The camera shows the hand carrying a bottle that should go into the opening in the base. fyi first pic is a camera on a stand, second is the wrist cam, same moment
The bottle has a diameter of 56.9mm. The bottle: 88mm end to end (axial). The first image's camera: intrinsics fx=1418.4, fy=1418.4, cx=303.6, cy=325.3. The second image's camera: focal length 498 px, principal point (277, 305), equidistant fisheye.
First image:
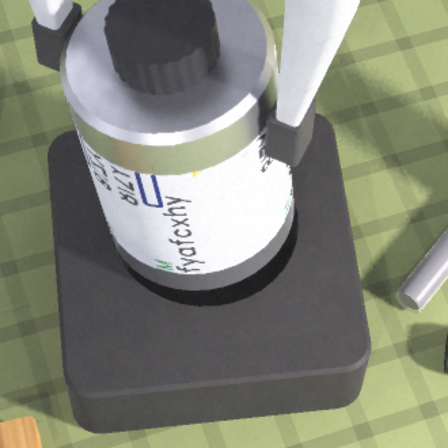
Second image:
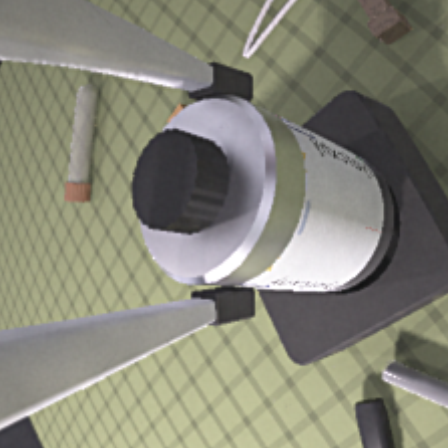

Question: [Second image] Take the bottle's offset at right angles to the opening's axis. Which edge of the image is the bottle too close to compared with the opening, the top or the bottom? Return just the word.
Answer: top

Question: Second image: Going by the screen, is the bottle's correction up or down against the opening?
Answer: The correction is down on the screen.

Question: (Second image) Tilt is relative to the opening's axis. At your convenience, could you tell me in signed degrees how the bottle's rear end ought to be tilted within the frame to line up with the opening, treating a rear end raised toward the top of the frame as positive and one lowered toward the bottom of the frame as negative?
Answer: -8°

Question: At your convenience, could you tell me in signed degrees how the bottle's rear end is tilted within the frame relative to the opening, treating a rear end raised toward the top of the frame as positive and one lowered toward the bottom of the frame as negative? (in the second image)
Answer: +8°
